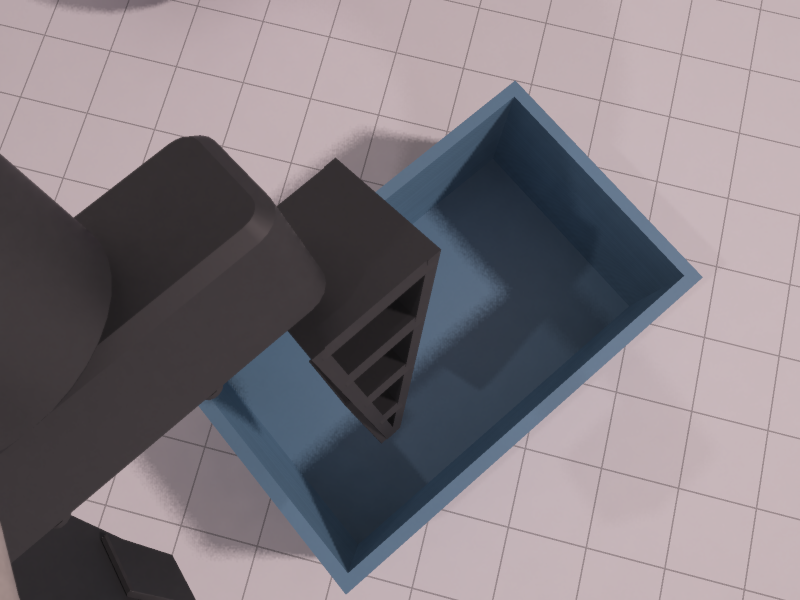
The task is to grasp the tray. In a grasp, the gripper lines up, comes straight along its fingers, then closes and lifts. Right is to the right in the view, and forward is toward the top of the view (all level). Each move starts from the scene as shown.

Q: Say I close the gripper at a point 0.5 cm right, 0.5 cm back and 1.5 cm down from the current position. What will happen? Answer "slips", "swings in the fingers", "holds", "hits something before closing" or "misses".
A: holds

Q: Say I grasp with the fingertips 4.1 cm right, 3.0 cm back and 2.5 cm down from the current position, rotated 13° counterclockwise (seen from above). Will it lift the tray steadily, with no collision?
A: No.

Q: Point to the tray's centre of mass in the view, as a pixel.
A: [431, 334]

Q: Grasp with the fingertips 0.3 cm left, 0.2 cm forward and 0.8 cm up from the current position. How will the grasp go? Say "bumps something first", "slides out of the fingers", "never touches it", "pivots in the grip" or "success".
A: never touches it

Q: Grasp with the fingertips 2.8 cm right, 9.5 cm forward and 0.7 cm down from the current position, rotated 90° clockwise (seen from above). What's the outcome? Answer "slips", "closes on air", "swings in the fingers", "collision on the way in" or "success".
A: success

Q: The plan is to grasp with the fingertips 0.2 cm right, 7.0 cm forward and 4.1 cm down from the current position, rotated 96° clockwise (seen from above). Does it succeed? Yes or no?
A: Yes

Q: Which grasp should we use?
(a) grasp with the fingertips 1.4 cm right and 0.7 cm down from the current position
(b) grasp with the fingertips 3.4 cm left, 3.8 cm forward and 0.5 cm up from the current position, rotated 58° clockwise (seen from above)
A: (a)

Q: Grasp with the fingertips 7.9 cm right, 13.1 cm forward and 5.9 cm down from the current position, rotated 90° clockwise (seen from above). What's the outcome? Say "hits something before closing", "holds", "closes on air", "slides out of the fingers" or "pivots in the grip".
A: hits something before closing

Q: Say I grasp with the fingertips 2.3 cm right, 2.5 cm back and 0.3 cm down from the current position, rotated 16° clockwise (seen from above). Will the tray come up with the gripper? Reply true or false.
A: false

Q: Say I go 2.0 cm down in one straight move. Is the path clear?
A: Yes

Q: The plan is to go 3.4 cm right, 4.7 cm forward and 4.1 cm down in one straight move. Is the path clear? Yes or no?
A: No
